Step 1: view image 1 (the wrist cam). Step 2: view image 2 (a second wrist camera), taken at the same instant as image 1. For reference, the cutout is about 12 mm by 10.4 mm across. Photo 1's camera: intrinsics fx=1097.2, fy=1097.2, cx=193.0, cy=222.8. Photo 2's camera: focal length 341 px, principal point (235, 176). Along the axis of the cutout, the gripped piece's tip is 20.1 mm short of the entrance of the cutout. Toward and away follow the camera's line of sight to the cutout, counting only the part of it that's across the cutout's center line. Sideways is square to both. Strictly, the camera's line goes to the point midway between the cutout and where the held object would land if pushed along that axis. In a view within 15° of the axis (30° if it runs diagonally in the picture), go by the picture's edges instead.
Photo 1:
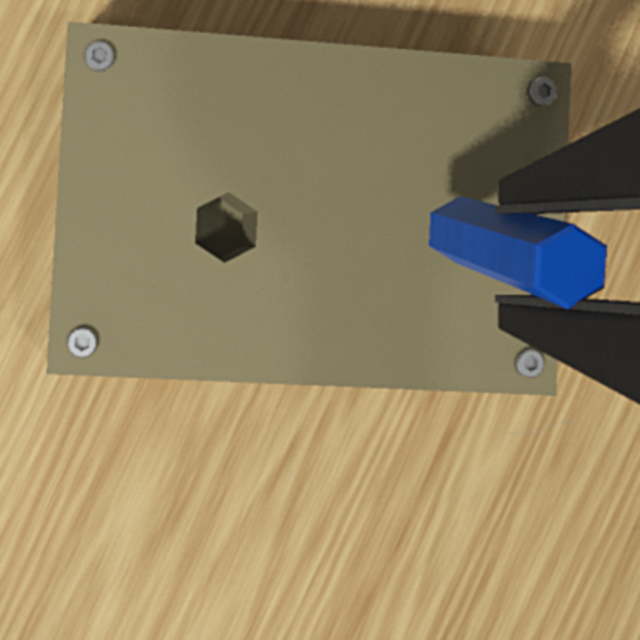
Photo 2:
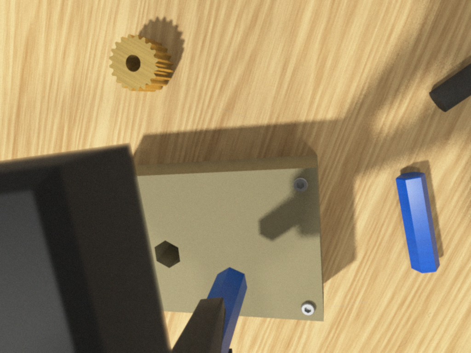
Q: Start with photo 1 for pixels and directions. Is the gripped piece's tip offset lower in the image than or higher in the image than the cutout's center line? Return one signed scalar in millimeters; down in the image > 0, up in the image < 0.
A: 0.6
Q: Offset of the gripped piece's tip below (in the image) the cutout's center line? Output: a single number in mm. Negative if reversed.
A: 0.6
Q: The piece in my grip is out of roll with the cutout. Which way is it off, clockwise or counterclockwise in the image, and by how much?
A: Counterclockwise, by 2.6°.
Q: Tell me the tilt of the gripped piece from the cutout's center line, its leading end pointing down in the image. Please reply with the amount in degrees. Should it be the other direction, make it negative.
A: -7.7
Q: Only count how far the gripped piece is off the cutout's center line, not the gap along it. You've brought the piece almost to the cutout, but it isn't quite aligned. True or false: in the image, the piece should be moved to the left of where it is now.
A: True
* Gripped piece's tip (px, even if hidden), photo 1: (456, 229)
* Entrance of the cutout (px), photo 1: (226, 227)
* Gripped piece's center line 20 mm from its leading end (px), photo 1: (509, 246)
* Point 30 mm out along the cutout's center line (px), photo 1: (259, 223)
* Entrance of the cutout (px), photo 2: (167, 254)
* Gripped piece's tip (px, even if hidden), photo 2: (232, 279)
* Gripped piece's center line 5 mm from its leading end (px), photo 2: (228, 289)
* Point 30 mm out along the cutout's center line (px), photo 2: (126, 295)
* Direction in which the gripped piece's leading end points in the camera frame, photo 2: [0.22, -0.35, 0.91]
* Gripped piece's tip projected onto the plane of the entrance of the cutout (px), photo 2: (246, 252)
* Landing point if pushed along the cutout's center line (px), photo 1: (413, 231)
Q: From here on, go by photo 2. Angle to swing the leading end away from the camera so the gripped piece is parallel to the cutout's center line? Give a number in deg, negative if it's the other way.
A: 5.8
